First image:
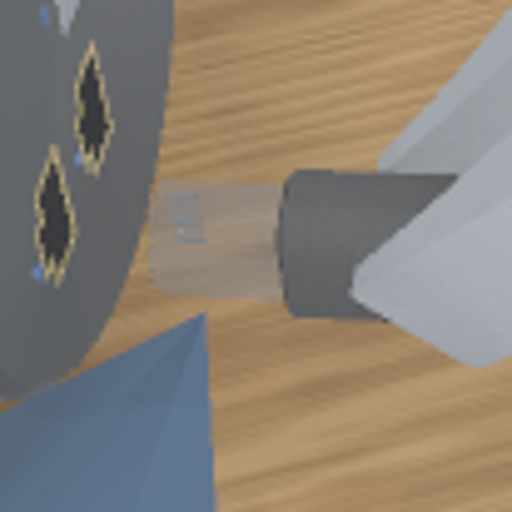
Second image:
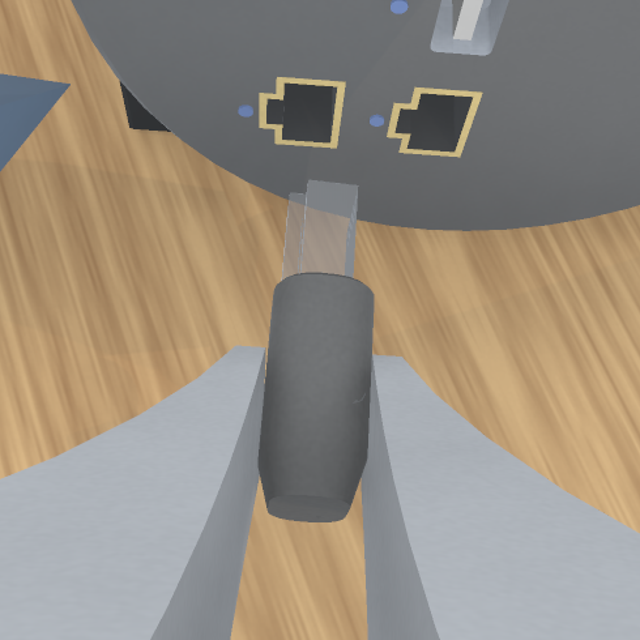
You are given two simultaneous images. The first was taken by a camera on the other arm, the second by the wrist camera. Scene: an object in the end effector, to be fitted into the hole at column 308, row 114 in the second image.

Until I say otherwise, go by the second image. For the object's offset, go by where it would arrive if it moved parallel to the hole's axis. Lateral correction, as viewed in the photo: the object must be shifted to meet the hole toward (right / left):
Left
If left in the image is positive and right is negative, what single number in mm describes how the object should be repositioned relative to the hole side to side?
+3.3 mm
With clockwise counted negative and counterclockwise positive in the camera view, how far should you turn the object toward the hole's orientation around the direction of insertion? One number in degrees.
+2°
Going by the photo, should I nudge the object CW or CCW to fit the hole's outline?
Nudge it 2° CCW.
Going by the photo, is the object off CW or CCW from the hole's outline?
It's off 2° CW.
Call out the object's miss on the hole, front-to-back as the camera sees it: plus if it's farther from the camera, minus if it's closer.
+6.5 mm
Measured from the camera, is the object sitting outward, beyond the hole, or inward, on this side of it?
Outward
